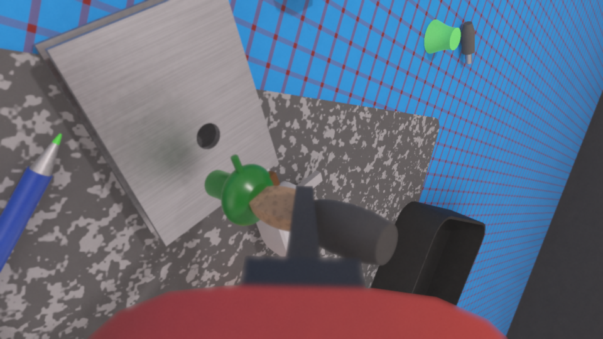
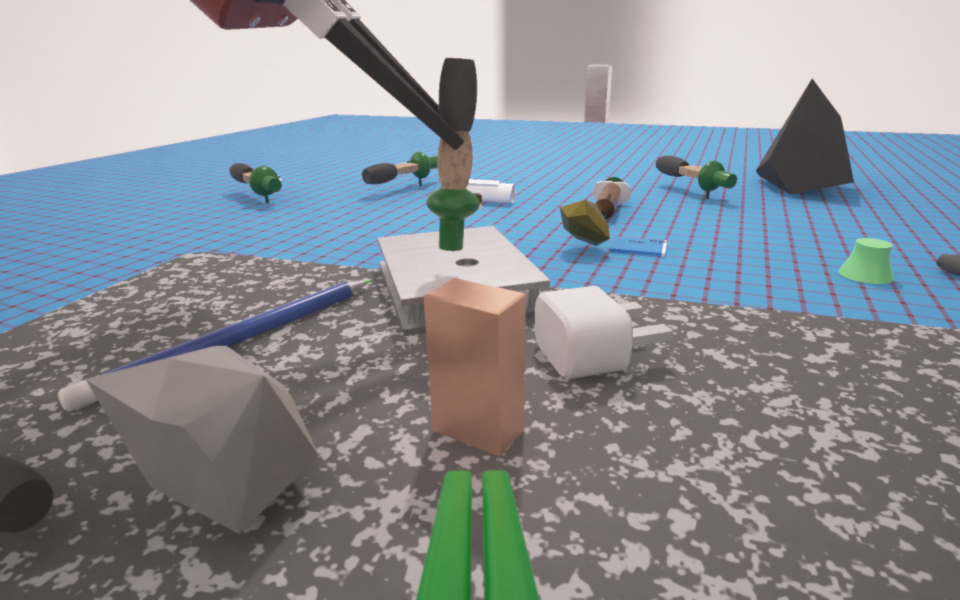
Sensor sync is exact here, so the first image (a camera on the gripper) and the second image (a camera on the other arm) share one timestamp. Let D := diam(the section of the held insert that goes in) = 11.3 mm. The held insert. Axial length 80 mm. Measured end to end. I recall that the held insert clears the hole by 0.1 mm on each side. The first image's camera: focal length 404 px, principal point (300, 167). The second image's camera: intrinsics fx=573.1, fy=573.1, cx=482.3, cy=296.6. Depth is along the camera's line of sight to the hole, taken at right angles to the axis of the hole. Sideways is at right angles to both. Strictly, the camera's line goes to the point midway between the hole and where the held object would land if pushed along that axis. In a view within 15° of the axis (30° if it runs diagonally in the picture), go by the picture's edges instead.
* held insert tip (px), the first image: (215, 182)
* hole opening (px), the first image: (208, 136)
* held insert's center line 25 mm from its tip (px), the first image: (256, 197)
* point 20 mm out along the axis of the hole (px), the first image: (236, 149)
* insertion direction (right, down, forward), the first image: [-0.69, -0.30, 0.66]
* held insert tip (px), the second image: (450, 248)
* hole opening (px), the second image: (467, 262)
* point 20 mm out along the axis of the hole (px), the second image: (465, 222)
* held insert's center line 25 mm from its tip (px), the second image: (453, 193)
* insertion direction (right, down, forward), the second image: [0.02, 0.91, 0.40]
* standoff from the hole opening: 12.6 mm
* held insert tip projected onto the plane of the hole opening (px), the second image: (451, 274)
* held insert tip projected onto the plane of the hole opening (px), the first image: (199, 173)
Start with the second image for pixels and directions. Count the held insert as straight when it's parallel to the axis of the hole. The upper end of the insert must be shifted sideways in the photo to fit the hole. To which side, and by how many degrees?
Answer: Left, 5°
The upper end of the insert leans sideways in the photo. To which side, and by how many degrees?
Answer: Right, 5°
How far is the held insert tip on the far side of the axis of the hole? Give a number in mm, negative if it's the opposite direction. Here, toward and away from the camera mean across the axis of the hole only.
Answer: -14.9
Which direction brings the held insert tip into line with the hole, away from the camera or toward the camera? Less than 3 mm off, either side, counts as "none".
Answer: away
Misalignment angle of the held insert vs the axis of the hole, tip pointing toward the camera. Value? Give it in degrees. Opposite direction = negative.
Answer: +5
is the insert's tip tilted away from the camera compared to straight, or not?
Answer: no
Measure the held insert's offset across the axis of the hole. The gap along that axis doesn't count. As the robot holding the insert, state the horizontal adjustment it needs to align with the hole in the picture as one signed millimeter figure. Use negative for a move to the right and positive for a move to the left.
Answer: -7.4 mm
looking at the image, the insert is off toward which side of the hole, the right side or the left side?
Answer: the left side
